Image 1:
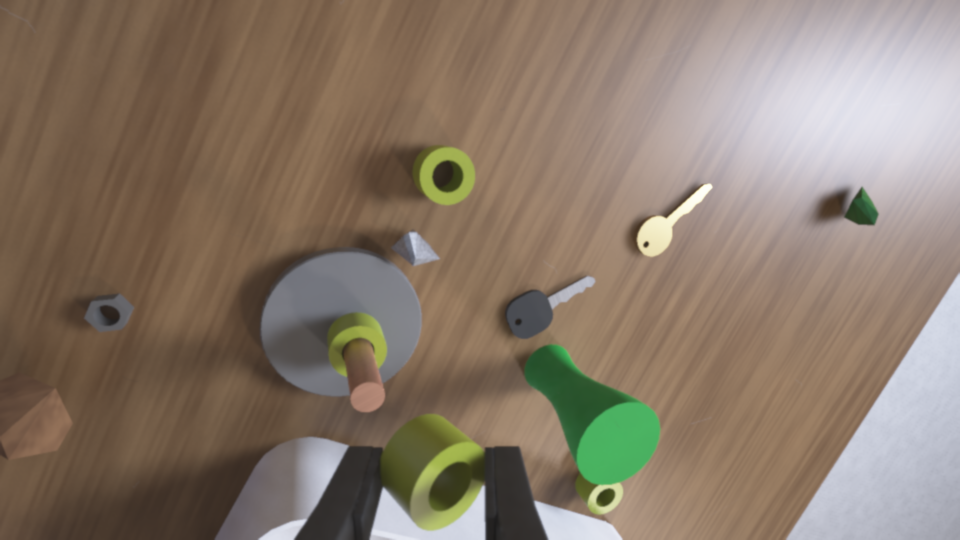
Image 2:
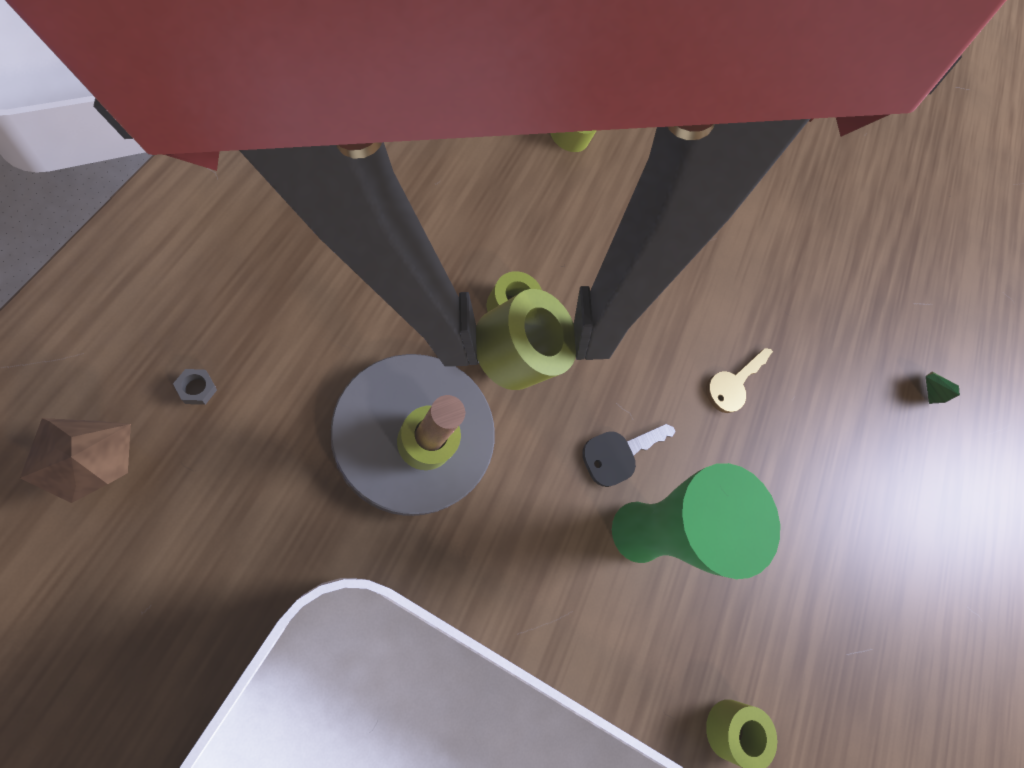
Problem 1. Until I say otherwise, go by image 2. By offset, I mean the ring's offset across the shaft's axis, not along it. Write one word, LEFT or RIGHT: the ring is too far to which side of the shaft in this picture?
RIGHT
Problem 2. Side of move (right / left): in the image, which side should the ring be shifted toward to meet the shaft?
Left
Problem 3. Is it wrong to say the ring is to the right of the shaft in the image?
No
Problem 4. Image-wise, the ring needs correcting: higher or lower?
Lower
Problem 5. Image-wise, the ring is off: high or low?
High
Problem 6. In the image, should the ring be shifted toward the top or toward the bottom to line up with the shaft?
Toward the bottom
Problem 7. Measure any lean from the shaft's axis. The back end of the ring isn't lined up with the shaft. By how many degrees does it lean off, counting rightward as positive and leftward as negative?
+21°
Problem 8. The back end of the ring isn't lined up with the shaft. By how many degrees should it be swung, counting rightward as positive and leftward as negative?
-21°
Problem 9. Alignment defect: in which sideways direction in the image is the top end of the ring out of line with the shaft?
Right
